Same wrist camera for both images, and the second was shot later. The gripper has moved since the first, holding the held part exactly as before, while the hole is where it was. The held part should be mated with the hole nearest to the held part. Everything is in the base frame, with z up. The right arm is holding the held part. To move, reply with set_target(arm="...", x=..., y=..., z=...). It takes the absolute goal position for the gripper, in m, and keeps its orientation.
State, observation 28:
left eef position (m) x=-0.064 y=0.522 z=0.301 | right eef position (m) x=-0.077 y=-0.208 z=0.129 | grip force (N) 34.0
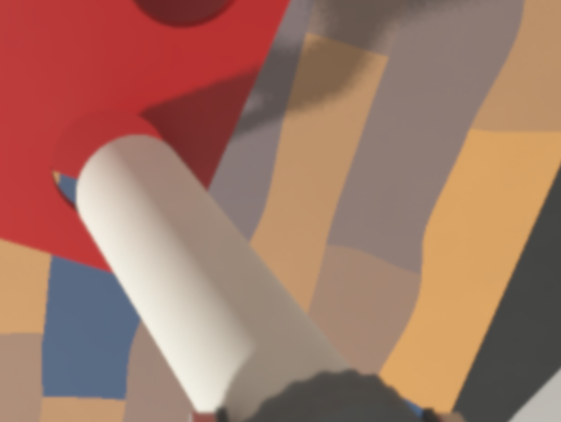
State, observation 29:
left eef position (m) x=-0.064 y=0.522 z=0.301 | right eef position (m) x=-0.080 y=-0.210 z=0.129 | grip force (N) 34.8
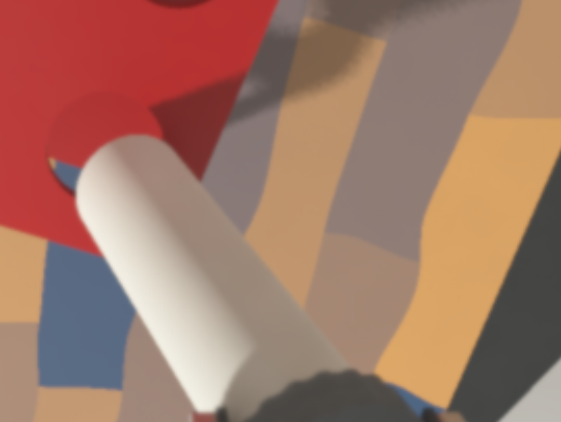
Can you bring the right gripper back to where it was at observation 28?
set_target(arm="right", x=-0.077, y=-0.208, z=0.129)
